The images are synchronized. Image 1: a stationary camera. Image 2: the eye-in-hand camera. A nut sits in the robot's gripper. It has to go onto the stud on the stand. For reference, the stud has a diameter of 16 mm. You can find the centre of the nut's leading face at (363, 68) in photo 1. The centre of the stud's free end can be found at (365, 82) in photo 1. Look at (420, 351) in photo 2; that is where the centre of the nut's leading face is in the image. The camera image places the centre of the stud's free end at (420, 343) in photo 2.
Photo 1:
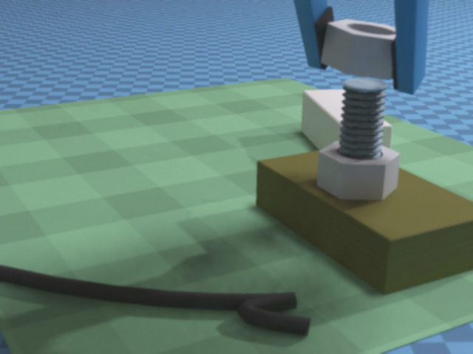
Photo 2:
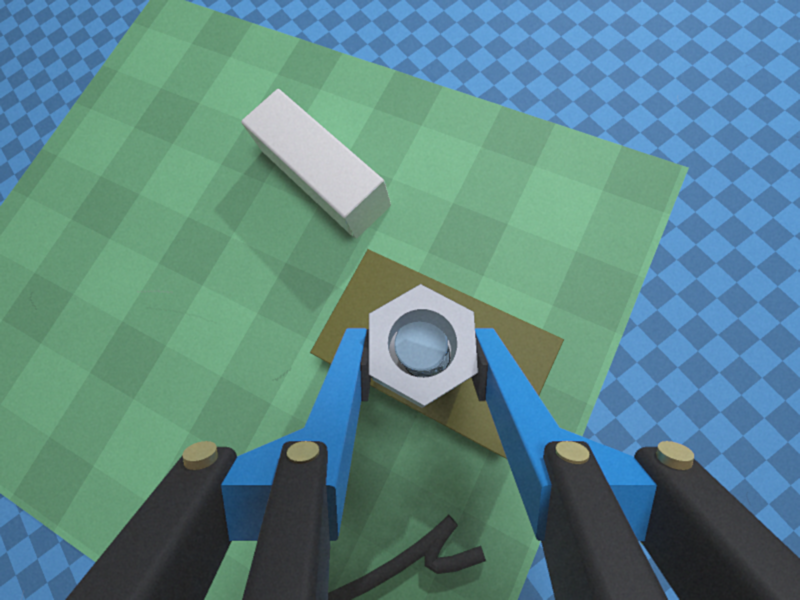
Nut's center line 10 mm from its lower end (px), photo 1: (369, 39)
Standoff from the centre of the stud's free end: 5.8 mm
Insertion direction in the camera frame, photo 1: [-0.02, 0.94, 0.35]
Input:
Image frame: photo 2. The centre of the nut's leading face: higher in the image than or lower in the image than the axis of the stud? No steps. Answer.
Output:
Lower
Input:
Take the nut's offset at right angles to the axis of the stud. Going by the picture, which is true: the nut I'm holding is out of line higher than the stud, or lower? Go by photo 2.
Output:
lower
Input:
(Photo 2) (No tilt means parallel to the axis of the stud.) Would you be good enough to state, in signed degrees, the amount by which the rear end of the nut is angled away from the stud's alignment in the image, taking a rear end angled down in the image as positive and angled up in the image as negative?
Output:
-1.5°
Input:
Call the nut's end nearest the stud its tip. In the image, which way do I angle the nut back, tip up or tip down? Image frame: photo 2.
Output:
Tip up
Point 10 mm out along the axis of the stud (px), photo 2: (418, 337)
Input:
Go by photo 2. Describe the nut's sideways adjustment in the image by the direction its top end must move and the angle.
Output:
Left, 6.6°
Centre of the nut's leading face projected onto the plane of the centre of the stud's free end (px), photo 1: (361, 84)
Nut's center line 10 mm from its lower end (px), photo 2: (421, 345)
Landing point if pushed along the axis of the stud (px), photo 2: (421, 354)
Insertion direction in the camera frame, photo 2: [0.12, 0.25, 0.96]
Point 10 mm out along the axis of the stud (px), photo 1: (367, 54)
